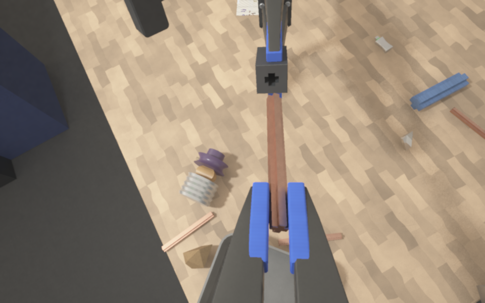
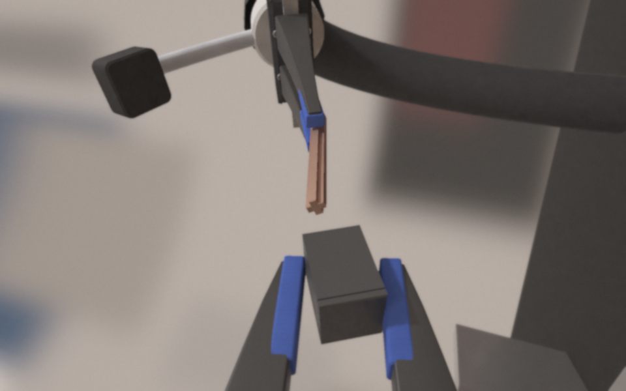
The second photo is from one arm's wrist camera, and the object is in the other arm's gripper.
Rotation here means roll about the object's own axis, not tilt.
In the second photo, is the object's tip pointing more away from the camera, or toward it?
toward

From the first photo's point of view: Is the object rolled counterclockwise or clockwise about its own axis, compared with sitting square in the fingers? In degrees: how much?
clockwise, 22 degrees
